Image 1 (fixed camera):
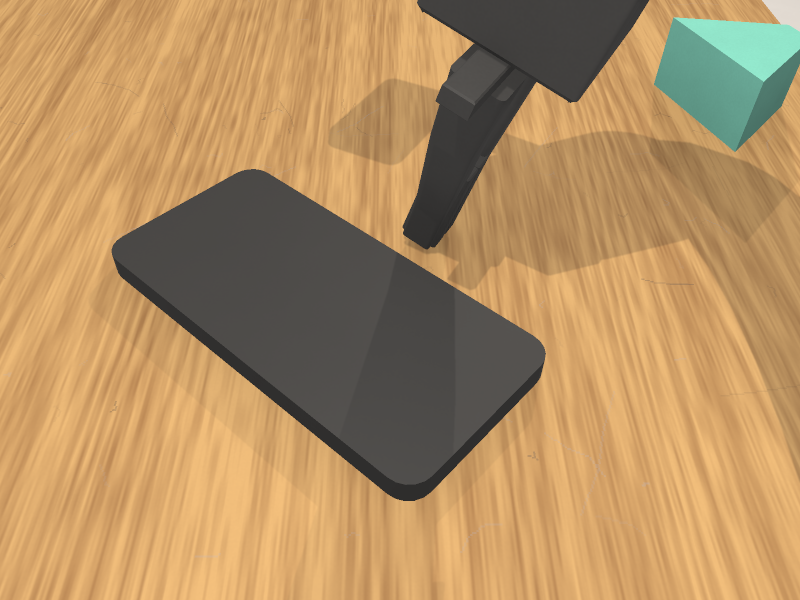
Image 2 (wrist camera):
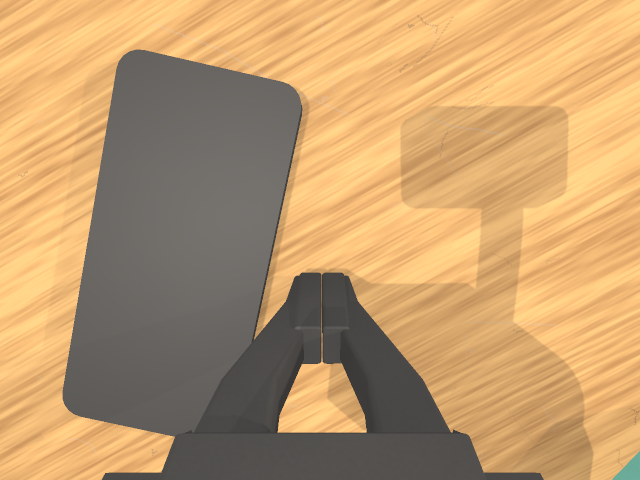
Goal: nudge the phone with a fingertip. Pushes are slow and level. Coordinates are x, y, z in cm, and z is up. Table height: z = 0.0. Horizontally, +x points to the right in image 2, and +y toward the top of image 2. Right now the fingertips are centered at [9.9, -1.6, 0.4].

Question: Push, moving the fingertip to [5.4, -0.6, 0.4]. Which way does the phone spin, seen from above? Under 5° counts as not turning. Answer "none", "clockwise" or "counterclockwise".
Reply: none

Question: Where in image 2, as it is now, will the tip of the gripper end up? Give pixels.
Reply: [204, 262]

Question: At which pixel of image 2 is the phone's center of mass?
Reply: [181, 254]
